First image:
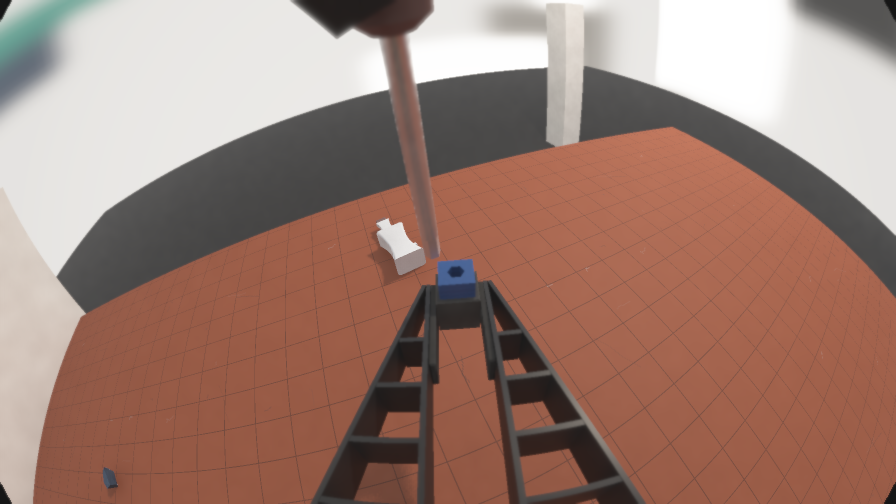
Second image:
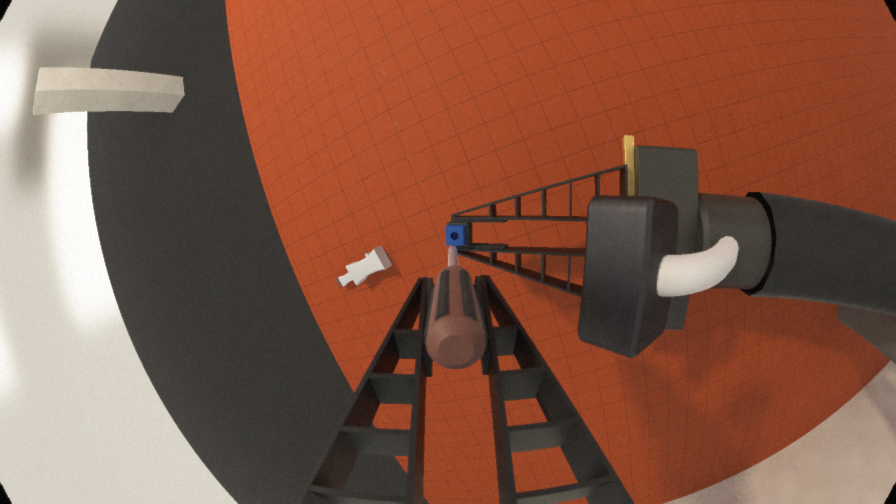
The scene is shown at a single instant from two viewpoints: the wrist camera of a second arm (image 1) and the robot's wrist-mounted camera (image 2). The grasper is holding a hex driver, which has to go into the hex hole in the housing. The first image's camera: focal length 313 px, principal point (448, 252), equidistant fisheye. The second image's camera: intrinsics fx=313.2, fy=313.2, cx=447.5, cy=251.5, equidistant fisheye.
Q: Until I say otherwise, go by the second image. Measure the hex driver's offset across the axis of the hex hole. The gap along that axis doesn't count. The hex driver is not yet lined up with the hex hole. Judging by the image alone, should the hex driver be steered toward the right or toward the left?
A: Toward the left
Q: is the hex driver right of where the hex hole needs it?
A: yes
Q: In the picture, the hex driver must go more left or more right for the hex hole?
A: More left
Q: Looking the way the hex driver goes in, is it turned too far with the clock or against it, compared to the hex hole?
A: Against it
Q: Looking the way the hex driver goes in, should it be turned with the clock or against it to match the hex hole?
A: With it
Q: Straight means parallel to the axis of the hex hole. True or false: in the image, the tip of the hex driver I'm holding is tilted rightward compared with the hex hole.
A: False
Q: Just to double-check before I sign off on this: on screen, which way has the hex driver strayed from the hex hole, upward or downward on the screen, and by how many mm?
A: Downward, 6.7 mm
